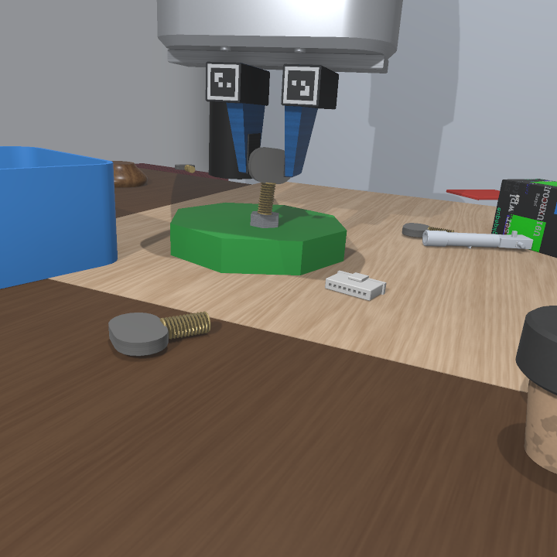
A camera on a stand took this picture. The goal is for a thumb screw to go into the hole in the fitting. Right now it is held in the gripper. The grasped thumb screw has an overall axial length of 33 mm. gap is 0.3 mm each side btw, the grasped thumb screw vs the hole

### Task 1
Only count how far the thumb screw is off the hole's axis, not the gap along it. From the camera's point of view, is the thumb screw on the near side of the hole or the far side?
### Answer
The near side.
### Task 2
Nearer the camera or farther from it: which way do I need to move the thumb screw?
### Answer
Farther from it.
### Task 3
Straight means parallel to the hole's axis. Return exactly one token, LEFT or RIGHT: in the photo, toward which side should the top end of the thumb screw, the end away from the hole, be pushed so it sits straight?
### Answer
LEFT
